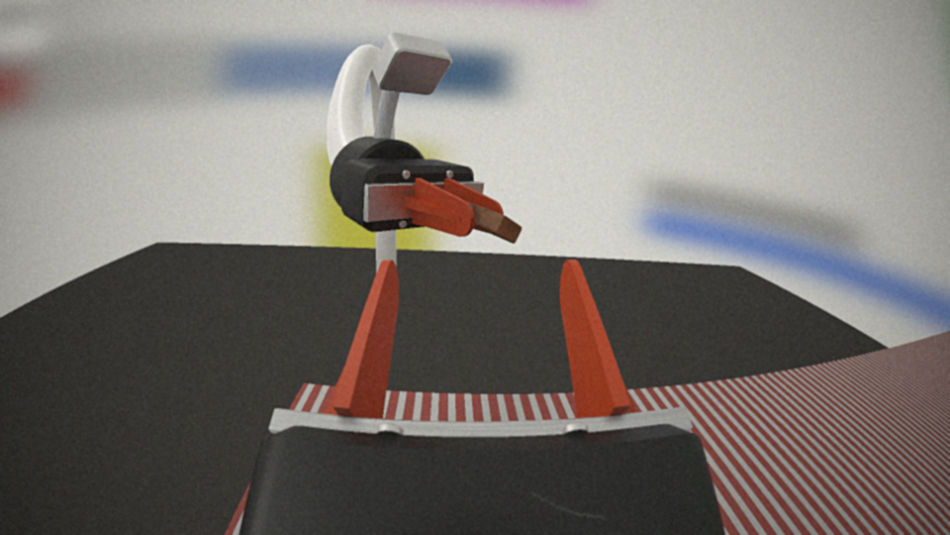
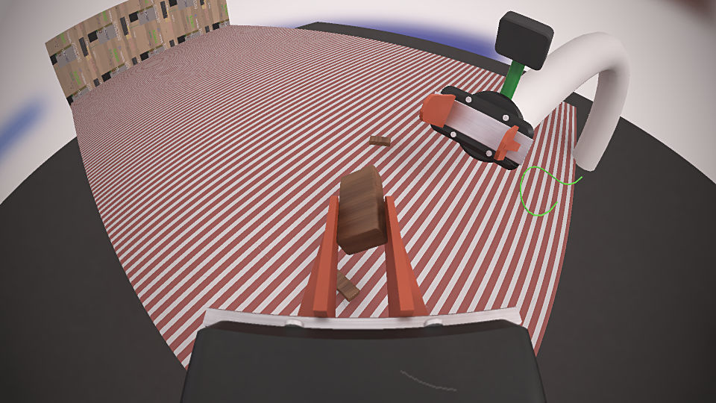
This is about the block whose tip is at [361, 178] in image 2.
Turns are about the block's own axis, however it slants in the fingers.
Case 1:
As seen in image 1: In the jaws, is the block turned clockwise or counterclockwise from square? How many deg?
Clockwise, 27°

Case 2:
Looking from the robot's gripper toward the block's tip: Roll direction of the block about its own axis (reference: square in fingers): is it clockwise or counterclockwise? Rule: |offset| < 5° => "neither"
Counterclockwise

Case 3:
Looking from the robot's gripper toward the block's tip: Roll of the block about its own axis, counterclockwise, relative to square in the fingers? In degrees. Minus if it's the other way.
27
